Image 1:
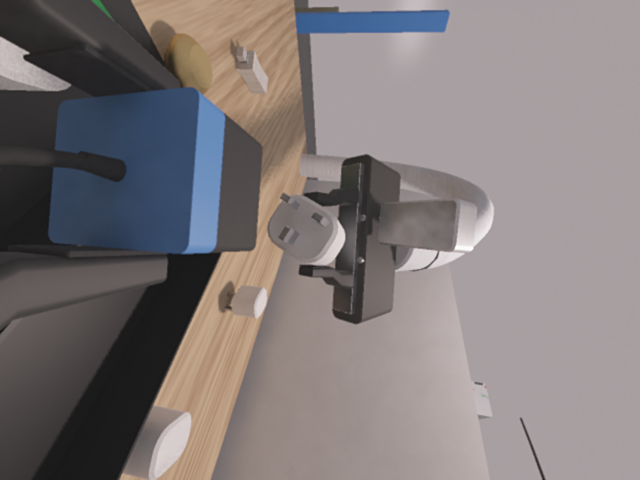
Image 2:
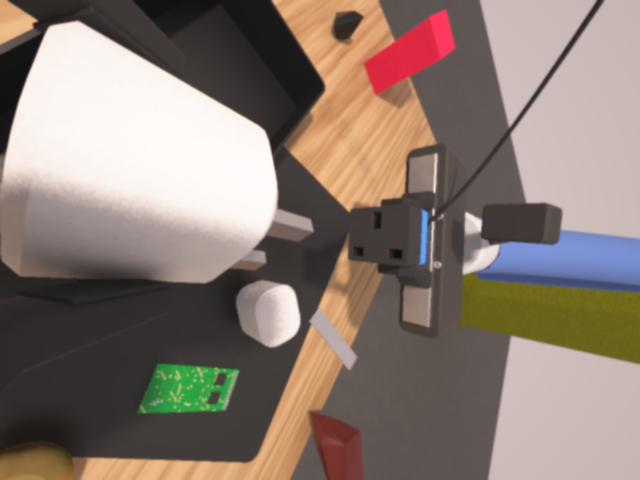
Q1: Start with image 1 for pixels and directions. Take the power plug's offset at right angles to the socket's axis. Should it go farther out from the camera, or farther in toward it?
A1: Farther out from the camera, 2.0 mm.

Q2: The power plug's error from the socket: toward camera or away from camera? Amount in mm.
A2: Toward camera, 2.0 mm.

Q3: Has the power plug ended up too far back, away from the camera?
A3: No

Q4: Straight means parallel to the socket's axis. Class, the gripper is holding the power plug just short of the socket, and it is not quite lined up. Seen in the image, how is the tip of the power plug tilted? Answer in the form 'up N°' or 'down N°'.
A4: up 7°

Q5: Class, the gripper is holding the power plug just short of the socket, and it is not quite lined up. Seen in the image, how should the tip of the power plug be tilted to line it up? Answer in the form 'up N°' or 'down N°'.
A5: down 7°

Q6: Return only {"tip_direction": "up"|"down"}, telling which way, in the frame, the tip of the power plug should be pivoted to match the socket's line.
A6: {"tip_direction": "down"}
